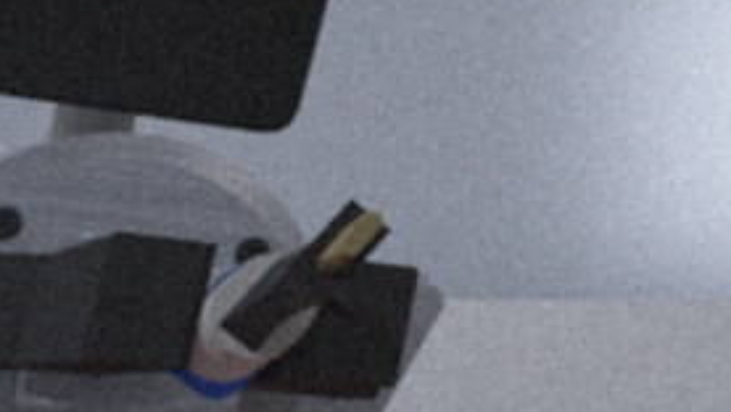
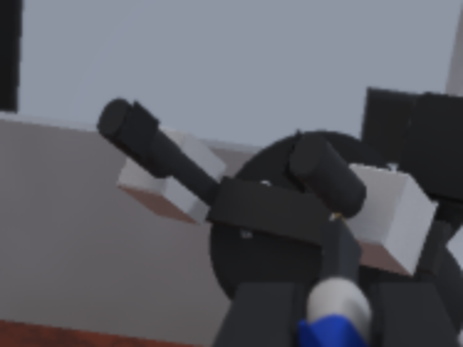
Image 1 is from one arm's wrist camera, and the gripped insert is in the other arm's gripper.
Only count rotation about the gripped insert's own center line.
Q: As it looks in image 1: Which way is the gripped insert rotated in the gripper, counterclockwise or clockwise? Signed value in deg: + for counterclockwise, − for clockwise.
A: -32
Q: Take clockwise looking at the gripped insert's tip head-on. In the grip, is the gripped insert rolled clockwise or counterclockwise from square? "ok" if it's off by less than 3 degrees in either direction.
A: Clockwise
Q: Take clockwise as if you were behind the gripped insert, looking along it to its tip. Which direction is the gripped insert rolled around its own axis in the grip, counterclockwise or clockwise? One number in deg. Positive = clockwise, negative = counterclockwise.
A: -32
